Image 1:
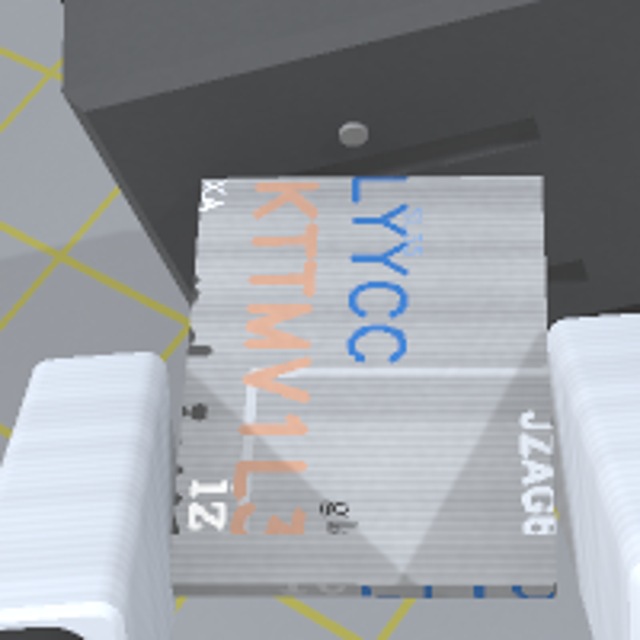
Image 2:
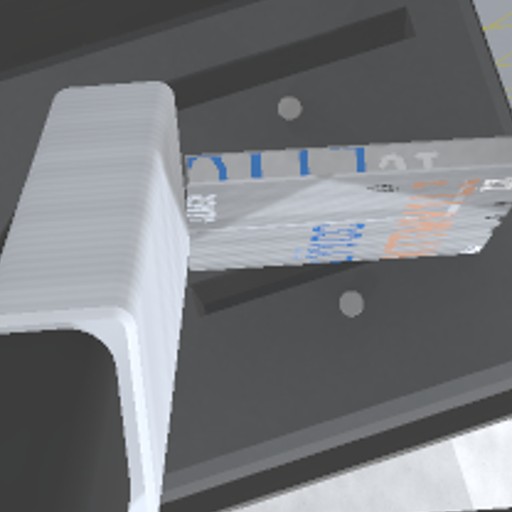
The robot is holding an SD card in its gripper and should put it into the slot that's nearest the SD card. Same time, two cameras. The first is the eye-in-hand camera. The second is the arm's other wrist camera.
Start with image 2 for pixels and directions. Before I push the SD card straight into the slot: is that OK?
No. Tilt the SD card's tail end 5 degrees left, pivoting on its leading end. Turn it 13 degrees counterclockwise, as seen from its tail end. Then push it straight in.
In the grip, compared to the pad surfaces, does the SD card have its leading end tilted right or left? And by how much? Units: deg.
left, 5 degrees
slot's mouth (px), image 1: [369, 168]
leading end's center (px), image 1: [372, 184]
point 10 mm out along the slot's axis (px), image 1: [379, 280]
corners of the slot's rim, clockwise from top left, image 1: [199, 195], [534, 117], [542, 142], [212, 218]
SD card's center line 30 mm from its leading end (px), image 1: [362, 562]
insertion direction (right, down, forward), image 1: [-0.06, -0.77, 0.63]
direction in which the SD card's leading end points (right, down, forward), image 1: [0.03, -0.79, 0.61]
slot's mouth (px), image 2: [336, 255]
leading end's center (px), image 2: [334, 249]
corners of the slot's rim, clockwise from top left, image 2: [189, 284], [470, 194], [481, 226], [198, 317]
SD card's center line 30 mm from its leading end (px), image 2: [362, 166]
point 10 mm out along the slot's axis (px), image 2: [333, 235]
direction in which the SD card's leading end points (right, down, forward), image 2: [-0.06, 0.34, 0.94]
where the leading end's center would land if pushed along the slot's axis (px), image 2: [334, 252]
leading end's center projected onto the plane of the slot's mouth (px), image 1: [371, 171]
